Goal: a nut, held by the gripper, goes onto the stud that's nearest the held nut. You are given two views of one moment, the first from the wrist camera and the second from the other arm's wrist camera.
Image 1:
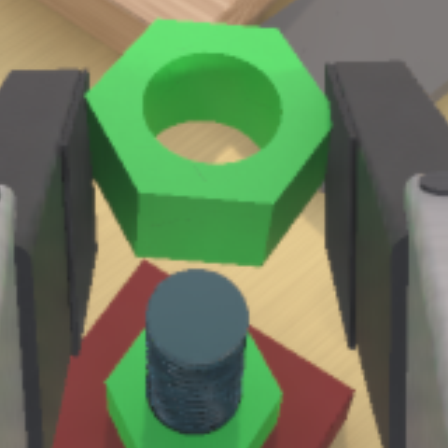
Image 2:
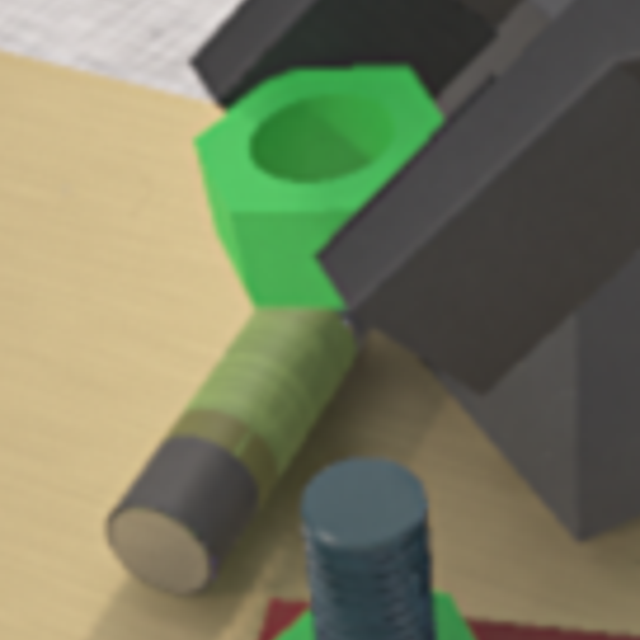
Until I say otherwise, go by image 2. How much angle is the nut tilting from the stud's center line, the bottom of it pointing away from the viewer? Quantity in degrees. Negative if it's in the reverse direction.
-1
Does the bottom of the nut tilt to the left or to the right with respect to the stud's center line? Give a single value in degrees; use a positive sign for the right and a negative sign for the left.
5
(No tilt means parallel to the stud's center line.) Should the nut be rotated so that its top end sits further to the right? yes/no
yes
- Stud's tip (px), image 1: [197, 314]
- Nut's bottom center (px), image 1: [204, 173]
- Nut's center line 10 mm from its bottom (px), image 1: [210, 124]
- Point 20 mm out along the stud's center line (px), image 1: [200, 253]
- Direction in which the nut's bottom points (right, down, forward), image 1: [-0.06, 0.66, 0.75]
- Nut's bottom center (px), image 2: [341, 234]
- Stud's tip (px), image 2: [364, 499]
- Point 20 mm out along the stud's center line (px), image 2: [353, 377]
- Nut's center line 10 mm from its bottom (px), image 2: [327, 163]
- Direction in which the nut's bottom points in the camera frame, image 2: [0.14, 0.82, 0.56]
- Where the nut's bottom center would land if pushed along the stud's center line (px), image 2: [364, 499]
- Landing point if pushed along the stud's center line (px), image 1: [197, 314]
